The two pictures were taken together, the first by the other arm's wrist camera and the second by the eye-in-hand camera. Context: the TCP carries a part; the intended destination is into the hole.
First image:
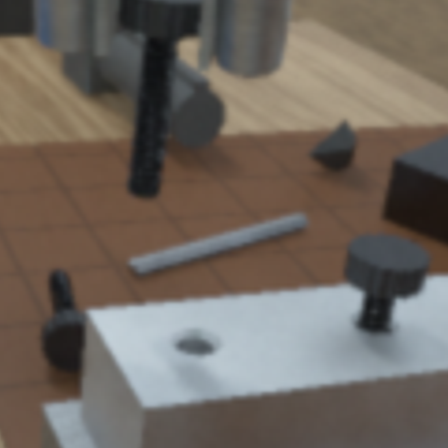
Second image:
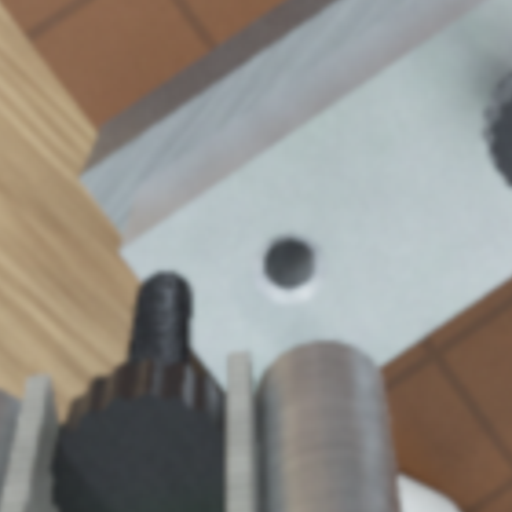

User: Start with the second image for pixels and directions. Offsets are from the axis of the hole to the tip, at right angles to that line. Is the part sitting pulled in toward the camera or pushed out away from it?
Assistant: Pulled in toward the camera, 5.9 mm.
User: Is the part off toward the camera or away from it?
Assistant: toward
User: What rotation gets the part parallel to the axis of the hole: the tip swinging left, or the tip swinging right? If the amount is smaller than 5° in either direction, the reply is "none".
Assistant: none
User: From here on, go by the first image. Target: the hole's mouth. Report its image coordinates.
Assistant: [195, 341]
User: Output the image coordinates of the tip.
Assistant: [143, 192]
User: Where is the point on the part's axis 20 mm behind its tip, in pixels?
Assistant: [156, 77]
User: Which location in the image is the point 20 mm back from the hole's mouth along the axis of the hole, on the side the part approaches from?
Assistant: [208, 236]
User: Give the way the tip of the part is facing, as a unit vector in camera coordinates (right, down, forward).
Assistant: [-0.11, 0.85, 0.51]
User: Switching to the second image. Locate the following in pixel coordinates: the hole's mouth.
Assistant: [290, 268]
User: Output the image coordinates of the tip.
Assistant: [165, 296]
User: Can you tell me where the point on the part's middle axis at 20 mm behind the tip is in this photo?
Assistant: [154, 392]
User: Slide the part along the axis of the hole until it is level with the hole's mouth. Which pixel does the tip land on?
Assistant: [179, 218]
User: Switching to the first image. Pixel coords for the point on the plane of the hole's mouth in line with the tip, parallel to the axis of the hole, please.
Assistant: [132, 308]
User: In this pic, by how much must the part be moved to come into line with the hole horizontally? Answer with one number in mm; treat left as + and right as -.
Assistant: -11.6 mm
